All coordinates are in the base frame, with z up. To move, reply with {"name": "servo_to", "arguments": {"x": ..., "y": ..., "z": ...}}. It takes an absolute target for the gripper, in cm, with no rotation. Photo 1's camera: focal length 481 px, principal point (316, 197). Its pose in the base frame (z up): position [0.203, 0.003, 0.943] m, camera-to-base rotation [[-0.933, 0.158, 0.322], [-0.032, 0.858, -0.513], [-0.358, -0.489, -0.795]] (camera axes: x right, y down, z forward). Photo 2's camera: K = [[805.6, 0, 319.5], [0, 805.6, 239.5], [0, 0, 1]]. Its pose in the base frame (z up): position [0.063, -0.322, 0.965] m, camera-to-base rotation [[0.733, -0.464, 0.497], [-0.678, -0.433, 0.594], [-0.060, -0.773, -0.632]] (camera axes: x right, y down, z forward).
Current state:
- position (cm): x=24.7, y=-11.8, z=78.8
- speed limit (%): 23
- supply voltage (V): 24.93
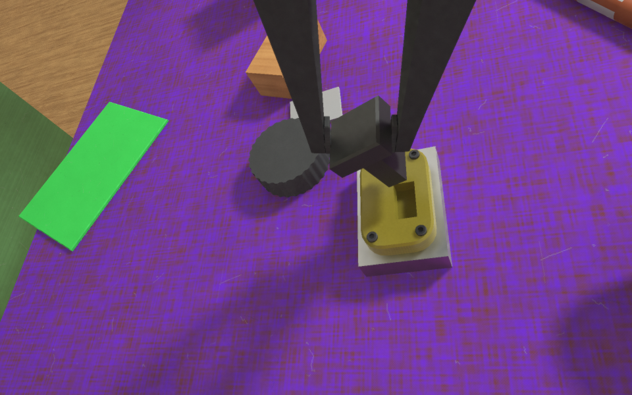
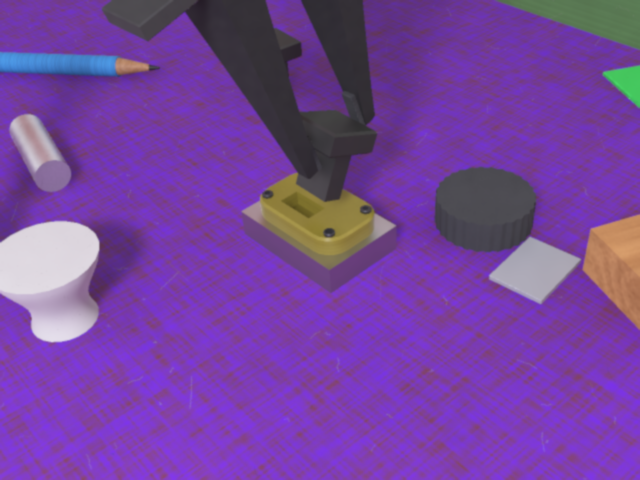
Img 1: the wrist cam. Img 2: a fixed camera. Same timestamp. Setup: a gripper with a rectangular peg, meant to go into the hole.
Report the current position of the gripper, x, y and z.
x=24.7, y=-11.8, z=78.8

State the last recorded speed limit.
23%
